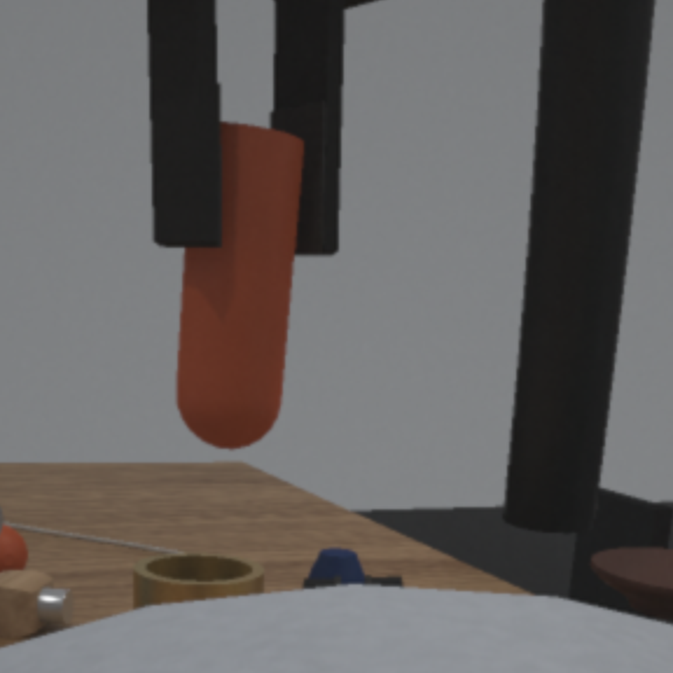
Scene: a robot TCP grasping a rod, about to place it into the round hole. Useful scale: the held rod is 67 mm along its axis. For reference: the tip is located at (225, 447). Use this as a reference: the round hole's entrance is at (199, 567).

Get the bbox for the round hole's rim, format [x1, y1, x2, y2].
[145, 555, 252, 581]
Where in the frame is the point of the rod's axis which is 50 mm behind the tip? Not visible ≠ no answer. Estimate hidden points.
(242, 219)
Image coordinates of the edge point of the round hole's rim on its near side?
(198, 581)
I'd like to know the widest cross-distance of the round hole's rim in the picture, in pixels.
107 px
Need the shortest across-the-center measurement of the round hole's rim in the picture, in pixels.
26 px
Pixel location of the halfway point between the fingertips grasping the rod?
(247, 251)
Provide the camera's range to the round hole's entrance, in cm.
24.4 cm
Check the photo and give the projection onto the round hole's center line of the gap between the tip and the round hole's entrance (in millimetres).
26.6 mm
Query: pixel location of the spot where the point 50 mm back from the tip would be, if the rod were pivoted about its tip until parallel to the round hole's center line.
(229, 217)
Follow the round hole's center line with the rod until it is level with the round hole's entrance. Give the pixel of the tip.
(223, 558)
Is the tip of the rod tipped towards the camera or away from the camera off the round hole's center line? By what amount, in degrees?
Towards, 2 deg
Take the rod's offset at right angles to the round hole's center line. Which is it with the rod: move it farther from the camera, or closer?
Move it closer to the camera, 9.5 mm.
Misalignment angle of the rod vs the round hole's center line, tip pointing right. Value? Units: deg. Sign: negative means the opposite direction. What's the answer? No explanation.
-3
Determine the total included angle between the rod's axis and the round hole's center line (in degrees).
4 deg
